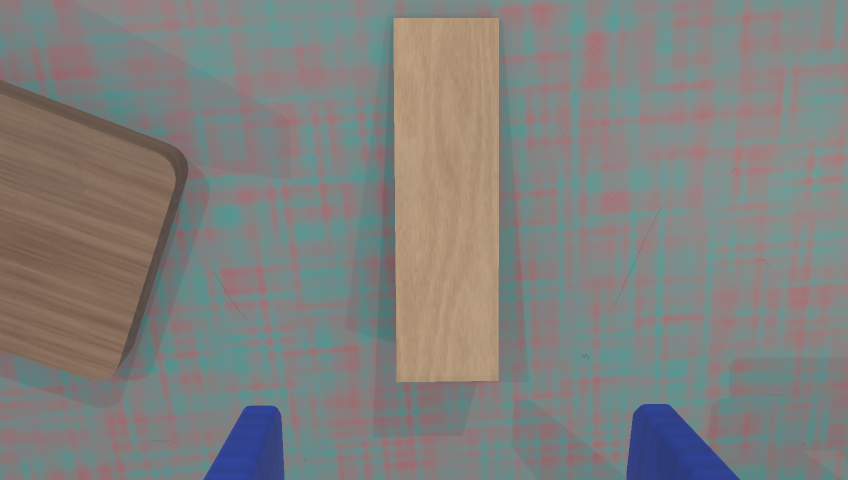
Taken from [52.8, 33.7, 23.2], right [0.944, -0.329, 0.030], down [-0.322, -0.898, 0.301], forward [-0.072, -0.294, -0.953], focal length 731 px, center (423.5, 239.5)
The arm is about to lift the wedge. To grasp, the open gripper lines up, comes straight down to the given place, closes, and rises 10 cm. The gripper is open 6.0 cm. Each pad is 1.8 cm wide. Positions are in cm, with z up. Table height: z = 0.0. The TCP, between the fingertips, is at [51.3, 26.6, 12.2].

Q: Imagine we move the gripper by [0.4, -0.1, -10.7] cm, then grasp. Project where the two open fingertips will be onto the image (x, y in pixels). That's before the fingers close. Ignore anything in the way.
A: [350, 248] and [542, 248]

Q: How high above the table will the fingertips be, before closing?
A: 1.6 cm

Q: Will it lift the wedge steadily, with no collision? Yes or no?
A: Yes
